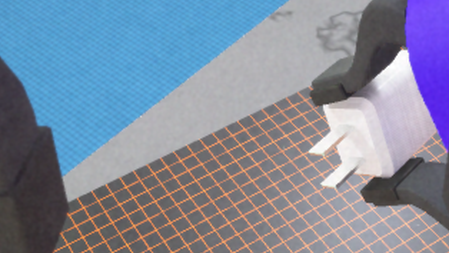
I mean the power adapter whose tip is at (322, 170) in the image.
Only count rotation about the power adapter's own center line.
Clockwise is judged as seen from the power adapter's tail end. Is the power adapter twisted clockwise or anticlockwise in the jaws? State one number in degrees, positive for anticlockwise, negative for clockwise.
11
